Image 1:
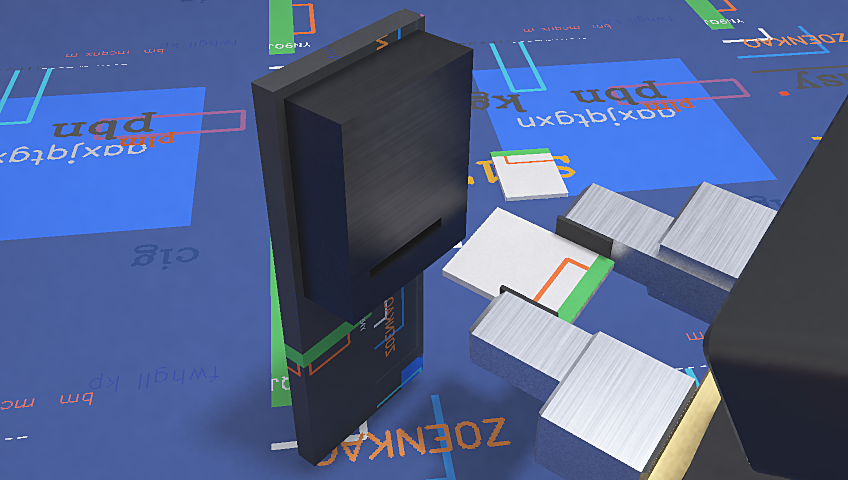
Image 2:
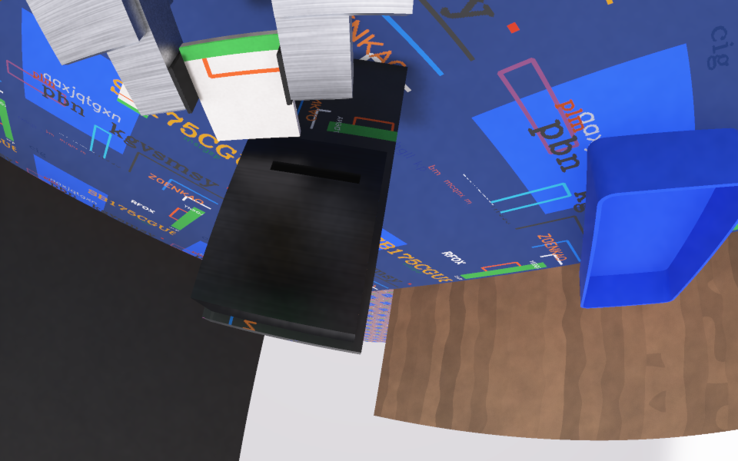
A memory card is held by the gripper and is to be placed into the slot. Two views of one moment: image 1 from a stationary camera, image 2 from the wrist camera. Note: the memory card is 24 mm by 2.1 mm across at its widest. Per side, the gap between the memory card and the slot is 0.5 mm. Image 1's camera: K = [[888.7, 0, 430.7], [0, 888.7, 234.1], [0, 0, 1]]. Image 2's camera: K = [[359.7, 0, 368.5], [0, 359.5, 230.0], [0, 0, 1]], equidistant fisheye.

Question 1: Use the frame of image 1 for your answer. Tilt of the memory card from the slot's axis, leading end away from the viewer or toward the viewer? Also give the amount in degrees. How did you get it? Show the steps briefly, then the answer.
If it were straight, the memory card would be seen about 63° from end-on
It's seen about 69° from end-on
Its tail end leans 69 - 63 = 6° away from the viewer, so its leading end points toward the viewer
Final answer: toward, 6°
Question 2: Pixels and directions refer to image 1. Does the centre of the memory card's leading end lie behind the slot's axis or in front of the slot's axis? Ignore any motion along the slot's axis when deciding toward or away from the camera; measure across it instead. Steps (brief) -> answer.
Image 1: leading end at (470, 240), slot at (406, 248)
Image 2: leading end at (258, 136), slot at (314, 171)
Let g be the gap along the axis, d the offset away from image 1's camera, and s the offset downward in image 1
s ≈ -8.3 mm
In image 1 it looks 12.5 mm out along the axis: 0.86 g + 0.51 d + 0.01 s = 12.5
In image 2 it looks -14.5 mm across the axis (right is positive): -0.43 d + 0.9 s = -14.5
Solving: g = 4.9 mm, d = 16.3 mm
Final answer: behind
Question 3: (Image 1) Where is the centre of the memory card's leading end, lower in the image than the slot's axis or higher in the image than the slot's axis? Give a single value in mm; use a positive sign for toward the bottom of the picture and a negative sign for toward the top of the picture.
-8.3
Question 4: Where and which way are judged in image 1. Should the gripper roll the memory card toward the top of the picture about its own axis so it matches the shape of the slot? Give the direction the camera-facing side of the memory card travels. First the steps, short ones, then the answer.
Across its leading end, its midline runs from (441, 272) to (496, 209)
Matched to the slot, that would run from (442, 266) to (496, 215)
So it's rolled about 9° toward the bottom of the picture
Final answer: yes
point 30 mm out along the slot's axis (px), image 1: (516, 305)
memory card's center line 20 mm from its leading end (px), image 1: (543, 275)
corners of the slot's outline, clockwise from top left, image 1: (369, 270), (441, 217), (441, 227), (370, 281)
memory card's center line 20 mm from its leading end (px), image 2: (240, 79)
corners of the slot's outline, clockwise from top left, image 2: (273, 160), (361, 174), (359, 183), (269, 169)
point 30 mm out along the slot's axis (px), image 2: (305, 90)
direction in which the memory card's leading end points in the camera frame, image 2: [0.00, 0.49, 0.87]
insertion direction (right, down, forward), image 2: [-0.06, 0.42, 0.91]
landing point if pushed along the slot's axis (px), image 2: (261, 147)
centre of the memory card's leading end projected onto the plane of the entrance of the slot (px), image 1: (453, 231)
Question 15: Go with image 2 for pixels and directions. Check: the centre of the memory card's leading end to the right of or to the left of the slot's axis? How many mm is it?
left, 13.1 mm
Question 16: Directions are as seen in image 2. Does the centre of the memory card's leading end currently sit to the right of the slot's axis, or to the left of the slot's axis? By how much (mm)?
left, 13.1 mm
